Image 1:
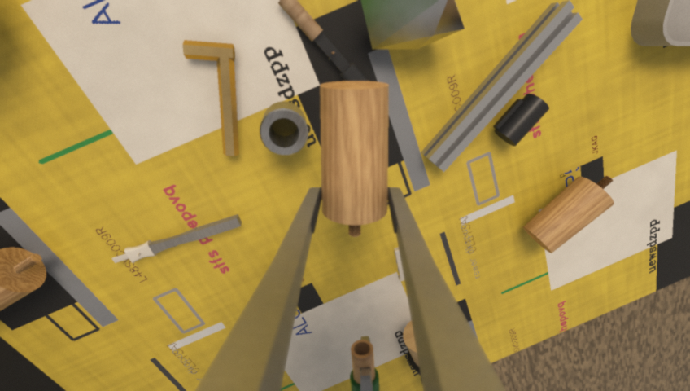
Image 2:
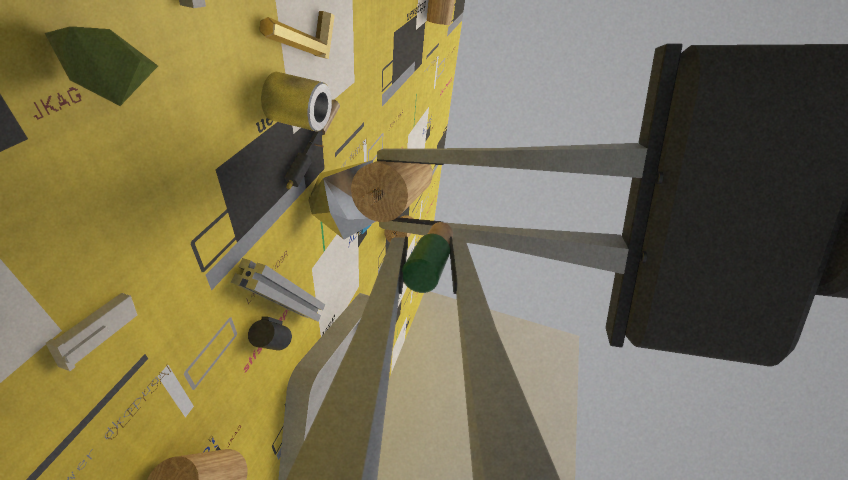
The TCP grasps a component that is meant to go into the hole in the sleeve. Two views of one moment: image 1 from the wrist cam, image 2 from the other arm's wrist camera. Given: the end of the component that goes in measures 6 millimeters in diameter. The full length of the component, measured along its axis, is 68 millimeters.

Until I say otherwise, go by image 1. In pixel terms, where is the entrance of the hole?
[362, 348]
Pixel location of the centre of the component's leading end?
[354, 233]
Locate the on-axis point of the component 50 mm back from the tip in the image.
[354, 129]
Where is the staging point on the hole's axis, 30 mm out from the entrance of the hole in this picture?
[356, 286]
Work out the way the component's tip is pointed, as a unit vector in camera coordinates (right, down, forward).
[0.01, 0.91, 0.41]
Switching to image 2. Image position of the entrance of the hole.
[441, 232]
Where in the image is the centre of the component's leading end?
[368, 199]
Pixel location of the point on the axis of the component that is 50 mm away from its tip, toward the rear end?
[402, 178]
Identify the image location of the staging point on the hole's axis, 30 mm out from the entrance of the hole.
[454, 207]
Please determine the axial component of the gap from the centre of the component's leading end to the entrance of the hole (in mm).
29.0 mm
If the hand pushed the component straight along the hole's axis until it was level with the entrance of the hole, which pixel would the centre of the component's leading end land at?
[343, 222]
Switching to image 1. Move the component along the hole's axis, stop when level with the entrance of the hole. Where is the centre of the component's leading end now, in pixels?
[358, 284]
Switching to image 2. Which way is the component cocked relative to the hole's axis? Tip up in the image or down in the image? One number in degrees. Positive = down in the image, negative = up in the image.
-4
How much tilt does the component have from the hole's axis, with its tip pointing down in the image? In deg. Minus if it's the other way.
-4
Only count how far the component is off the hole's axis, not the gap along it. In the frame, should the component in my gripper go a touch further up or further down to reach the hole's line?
down
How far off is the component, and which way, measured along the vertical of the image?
1.1 mm toward the top
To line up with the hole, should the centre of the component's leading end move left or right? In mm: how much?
right, 40.2 mm
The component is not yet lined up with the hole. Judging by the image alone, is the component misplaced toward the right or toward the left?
Toward the left
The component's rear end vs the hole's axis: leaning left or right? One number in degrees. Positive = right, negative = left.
2
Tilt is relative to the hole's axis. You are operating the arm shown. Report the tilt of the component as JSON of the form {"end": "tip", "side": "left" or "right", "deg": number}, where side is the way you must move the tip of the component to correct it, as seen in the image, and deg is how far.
{"end": "tip", "side": "right", "deg": 2}
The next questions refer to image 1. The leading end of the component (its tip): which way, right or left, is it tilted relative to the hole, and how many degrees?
Left, 4°
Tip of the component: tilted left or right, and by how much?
Left by 4°
